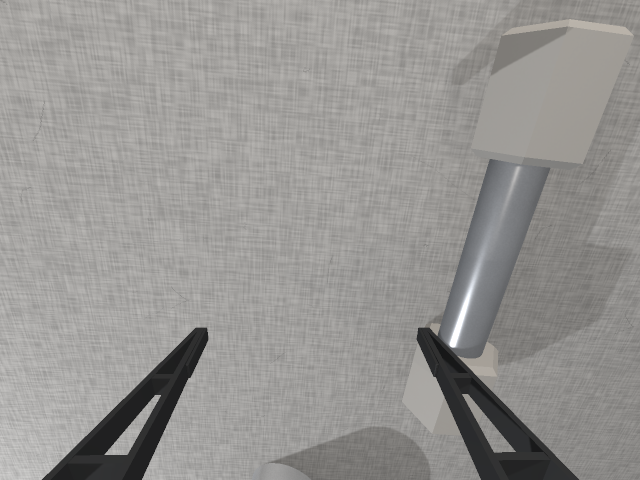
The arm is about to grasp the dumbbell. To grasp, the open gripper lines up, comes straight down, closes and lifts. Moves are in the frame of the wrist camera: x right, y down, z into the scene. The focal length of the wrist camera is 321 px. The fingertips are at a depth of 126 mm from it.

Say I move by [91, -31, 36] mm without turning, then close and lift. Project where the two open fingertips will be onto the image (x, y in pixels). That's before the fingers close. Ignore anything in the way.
[414, 250] and [574, 250]

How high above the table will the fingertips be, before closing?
17 mm

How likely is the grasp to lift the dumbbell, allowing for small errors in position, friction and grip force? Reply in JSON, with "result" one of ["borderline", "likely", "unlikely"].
{"result": "likely"}

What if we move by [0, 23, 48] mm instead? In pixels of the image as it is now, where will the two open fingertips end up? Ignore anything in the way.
[239, 350] and [390, 349]

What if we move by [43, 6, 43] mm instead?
[318, 321] and [473, 321]

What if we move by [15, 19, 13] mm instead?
[252, 367] and [441, 367]

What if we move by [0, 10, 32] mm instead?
[230, 335] and [397, 335]
